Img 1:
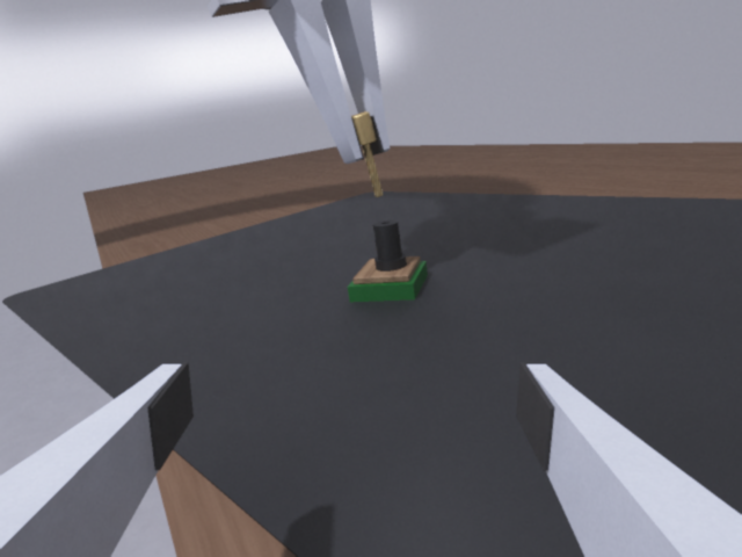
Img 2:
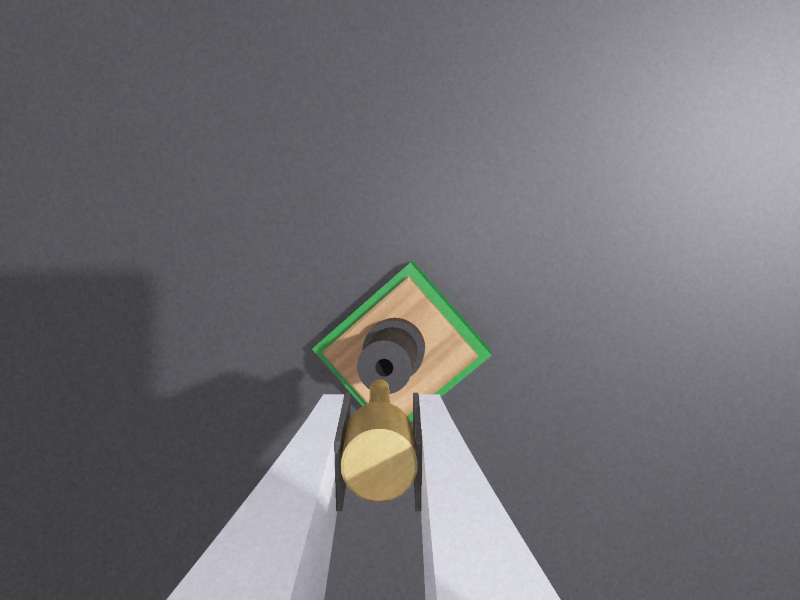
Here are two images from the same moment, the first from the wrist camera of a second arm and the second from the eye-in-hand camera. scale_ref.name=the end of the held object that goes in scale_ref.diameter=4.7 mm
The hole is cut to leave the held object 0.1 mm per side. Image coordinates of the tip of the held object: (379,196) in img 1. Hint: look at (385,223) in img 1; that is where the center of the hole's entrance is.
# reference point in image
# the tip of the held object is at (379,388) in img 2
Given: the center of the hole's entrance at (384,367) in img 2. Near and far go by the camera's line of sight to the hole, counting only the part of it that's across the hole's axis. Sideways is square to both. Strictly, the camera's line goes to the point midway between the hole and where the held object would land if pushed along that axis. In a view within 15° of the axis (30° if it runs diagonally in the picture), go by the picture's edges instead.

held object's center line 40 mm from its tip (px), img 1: (361,127)
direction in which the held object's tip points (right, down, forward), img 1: [0.26, 0.90, 0.36]
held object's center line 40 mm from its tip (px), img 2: (379,450)
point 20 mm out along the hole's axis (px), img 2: (373,387)
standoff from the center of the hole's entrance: 16.2 mm
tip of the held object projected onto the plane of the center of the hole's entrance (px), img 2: (387,371)
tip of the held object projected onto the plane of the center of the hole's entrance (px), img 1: (383,223)
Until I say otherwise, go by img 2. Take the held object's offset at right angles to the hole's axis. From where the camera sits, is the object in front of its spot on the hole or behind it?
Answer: behind
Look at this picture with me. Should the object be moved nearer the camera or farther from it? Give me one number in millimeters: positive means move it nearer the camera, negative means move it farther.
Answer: +0.6 mm
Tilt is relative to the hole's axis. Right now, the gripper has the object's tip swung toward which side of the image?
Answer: Left
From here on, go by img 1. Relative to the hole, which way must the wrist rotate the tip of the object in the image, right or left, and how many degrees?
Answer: Left, 7 degrees
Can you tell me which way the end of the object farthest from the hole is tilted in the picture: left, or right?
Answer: Left
